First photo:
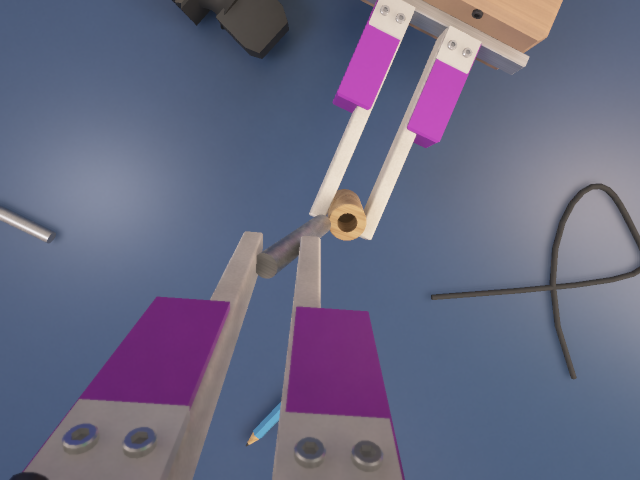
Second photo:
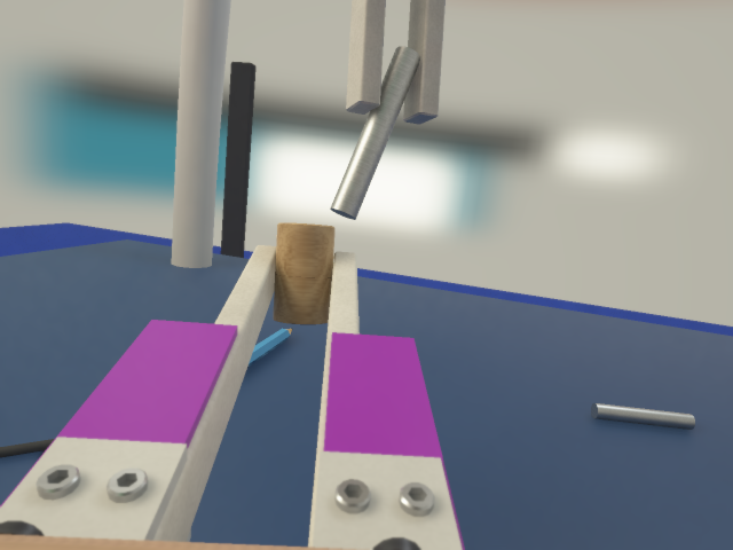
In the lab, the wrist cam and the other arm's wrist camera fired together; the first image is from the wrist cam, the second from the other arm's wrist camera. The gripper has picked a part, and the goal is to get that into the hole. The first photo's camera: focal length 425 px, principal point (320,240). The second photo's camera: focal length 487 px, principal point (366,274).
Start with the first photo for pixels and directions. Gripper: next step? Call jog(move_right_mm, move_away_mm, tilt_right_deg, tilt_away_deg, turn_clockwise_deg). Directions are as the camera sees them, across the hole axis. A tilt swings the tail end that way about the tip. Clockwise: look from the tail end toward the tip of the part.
jog(11.3, 2.1, 19, 5, 0)
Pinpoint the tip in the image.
(321,224)
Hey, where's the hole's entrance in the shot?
(347,222)
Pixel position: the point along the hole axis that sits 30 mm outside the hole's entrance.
(352,246)
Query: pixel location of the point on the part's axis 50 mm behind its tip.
(271,261)
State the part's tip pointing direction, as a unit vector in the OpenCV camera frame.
[0.33, -0.28, 0.90]
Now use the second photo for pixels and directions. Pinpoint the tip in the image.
(342,214)
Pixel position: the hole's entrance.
(306,224)
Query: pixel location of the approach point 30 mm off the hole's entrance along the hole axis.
(311,123)
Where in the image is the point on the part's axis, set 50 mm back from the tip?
(402,68)
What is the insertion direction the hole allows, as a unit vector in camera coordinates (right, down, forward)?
[-0.06, 1.00, 0.05]
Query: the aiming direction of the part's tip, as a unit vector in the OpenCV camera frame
[-0.37, 0.93, -0.06]
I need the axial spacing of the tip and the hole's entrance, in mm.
4.2 mm
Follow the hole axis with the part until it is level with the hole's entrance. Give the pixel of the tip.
(342,227)
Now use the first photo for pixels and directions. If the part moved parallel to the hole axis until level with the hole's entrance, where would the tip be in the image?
(321,221)
